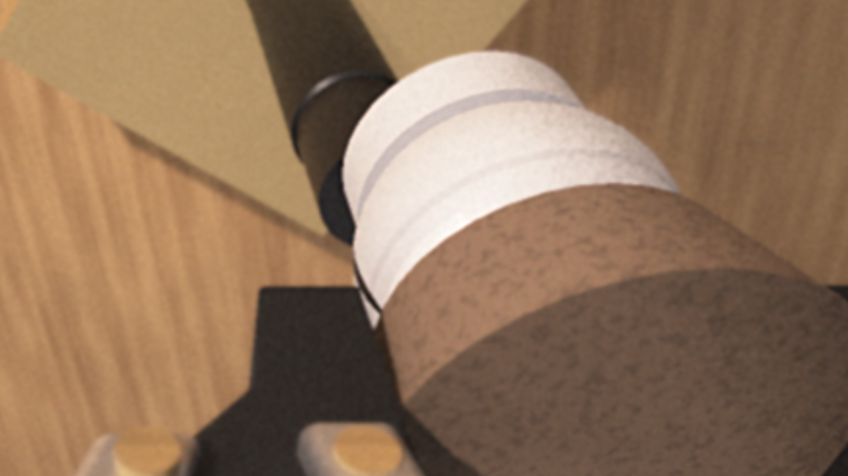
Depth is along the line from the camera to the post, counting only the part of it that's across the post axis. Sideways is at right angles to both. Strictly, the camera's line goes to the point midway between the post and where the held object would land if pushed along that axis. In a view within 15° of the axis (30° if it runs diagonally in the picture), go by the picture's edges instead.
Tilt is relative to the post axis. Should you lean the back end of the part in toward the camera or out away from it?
toward
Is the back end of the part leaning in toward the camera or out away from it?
away
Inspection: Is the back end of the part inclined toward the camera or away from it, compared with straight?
The back end is inclined 5° away from the camera.
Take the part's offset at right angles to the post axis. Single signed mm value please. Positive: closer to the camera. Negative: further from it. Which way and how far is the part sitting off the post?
1
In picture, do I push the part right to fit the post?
No
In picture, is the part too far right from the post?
Yes
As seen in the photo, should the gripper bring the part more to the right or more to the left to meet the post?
It should bring it more to the left.
